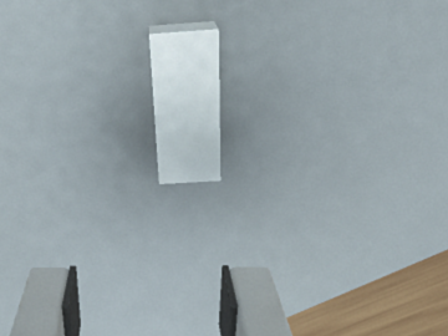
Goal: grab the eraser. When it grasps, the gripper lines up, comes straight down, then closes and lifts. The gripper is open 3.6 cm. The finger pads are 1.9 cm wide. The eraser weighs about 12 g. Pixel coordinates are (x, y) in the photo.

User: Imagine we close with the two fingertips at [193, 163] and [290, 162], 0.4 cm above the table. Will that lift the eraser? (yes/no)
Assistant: no
